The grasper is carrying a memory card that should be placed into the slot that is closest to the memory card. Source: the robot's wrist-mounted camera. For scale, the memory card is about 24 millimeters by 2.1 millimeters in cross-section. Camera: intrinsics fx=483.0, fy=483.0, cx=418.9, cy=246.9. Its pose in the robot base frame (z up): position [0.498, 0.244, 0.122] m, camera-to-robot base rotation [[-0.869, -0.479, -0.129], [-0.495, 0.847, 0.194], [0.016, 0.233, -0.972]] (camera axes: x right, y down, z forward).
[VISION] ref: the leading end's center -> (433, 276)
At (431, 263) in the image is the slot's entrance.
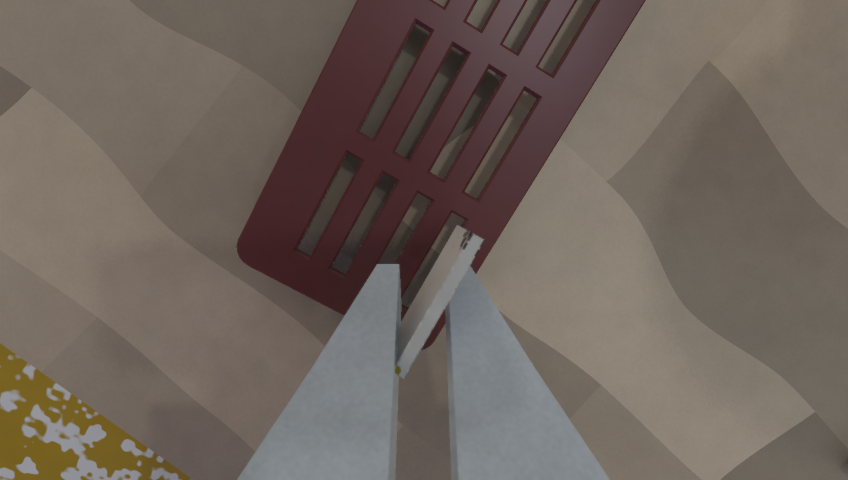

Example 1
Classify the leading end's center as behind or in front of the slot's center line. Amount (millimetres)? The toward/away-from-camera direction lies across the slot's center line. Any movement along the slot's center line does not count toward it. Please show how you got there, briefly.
Leading end at (433, 276), slot at (431, 263)
Gap along the axis ≈ 10.2 mm
Pushed straight in, it lands at (431, 263)
Its miss has a component of 0.0 px away from the viewer
Scale that way ≈ 4.12 px/mm
Offset = 0.0 / 4.12 = 0.0 mm
Answer: 0.0 mm

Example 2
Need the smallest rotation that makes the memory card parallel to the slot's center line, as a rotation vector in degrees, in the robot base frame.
[-7, -5, 0]

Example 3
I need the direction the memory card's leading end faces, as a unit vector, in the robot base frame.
[-0.09, 0.12, -0.99]

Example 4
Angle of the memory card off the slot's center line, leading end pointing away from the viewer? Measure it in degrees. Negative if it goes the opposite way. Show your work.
If it were straight, the memory card would be seen about 17° from end-on
It's seen about 8° from end-on
Its rear end leans 17 - 8 = 9° toward the viewer, so its leading end points away from the viewer
Answer: +9

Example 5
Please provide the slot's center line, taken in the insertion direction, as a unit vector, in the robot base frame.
[0.00, 0.00, -1.00]

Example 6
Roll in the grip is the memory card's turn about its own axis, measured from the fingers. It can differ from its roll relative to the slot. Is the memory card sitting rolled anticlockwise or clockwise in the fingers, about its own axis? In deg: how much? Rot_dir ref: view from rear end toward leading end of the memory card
clockwise, 30°
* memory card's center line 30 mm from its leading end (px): (437, 304)
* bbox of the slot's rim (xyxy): [397, 212, 465, 311]
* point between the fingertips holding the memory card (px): (423, 283)
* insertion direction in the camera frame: [-0.02, -0.23, 0.97]
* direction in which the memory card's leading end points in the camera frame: [0.01, -0.08, 1.00]
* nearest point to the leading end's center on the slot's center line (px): (433, 276)
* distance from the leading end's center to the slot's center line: 0.0 mm
